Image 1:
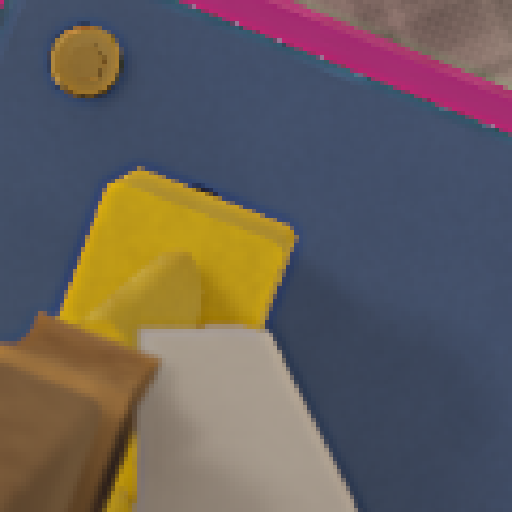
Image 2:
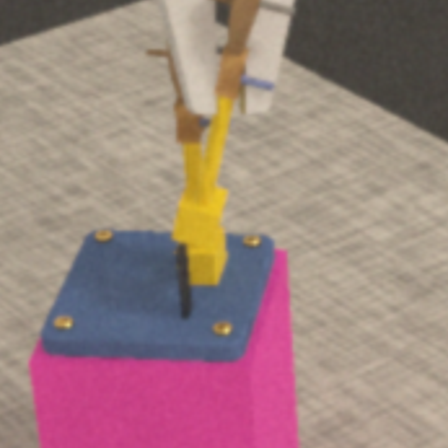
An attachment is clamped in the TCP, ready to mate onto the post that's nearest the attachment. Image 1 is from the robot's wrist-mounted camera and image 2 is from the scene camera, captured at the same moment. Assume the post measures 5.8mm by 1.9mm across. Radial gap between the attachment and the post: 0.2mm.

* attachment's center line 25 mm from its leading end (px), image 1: (111, 378)
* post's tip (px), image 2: (181, 247)
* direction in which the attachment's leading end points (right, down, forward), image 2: [-0.25, 0.83, 0.49]
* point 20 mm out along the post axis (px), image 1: (298, 352)
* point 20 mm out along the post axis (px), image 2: (174, 174)
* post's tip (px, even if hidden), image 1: (235, 281)
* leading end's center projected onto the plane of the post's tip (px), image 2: (197, 243)

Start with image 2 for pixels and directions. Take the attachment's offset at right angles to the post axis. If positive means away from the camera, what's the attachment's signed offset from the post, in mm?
+1.6 mm
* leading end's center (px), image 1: (173, 312)
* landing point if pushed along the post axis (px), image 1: (165, 301)

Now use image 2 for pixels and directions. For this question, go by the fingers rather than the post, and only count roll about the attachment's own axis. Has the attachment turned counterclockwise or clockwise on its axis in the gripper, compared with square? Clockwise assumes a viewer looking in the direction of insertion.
clockwise
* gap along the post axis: 3.3 mm

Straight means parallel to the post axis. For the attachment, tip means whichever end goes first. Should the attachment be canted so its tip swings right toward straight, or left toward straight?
Right

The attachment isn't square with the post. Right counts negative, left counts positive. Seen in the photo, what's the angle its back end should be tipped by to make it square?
15°
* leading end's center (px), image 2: (196, 231)
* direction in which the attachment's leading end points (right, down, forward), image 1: [0.09, -0.15, 0.98]

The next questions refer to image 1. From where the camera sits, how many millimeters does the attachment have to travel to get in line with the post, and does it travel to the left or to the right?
4.1 mm, to the right
